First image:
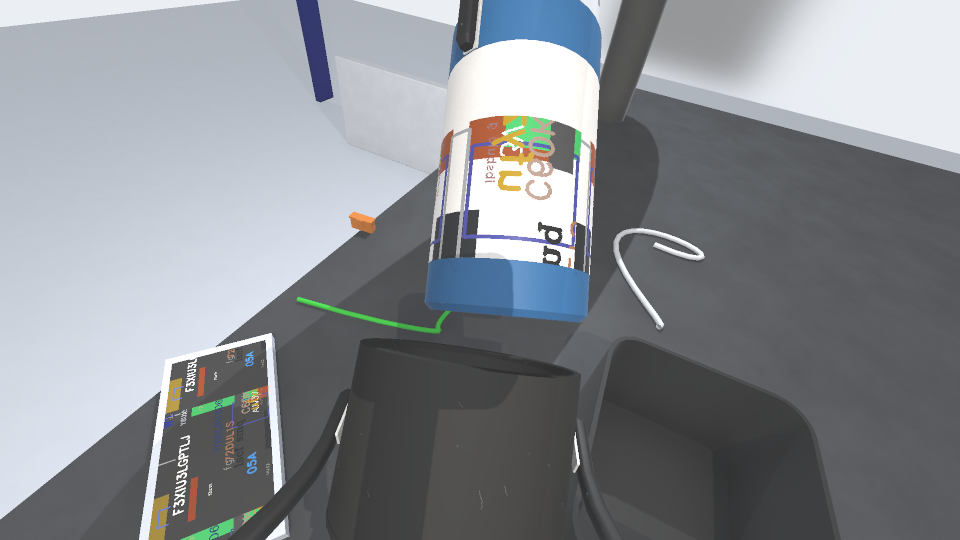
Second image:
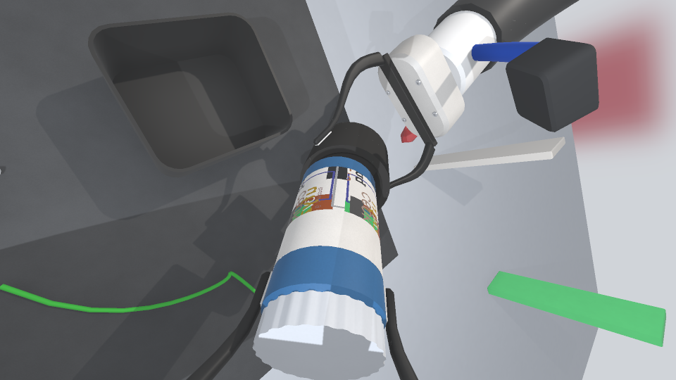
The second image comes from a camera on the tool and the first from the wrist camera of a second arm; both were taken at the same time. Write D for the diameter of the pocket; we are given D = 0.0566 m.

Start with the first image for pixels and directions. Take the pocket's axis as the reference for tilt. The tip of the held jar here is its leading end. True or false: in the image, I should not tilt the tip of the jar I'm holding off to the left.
False
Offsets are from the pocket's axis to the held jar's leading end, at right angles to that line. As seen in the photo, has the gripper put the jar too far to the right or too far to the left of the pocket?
It has put it too far to the right.
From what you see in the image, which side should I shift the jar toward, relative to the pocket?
The left
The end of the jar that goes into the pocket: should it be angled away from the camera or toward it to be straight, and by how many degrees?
Toward the camera, 1.5°
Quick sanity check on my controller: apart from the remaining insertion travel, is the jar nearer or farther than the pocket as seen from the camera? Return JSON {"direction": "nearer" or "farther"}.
{"direction": "nearer"}
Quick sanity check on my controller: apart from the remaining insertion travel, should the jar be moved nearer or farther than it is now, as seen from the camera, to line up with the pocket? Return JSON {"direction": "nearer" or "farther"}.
{"direction": "farther"}
